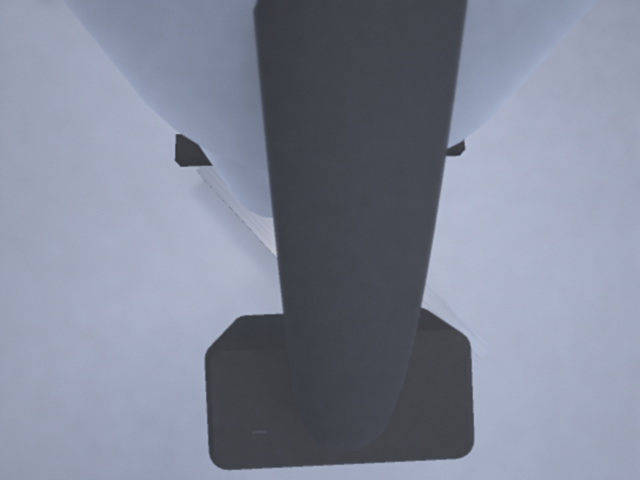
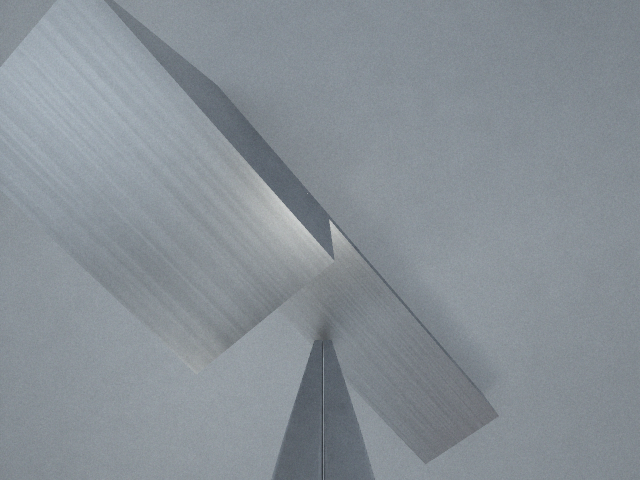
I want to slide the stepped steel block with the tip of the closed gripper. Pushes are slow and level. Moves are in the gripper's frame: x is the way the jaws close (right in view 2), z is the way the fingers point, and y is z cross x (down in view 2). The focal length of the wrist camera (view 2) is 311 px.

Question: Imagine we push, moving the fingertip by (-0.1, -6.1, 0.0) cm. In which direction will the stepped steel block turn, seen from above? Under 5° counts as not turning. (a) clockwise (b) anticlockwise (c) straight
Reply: b

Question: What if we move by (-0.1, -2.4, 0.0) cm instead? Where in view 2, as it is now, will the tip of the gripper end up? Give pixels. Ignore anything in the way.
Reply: (320, 287)

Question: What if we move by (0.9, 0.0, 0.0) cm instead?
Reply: (348, 348)

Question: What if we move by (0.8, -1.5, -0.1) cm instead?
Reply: (345, 313)
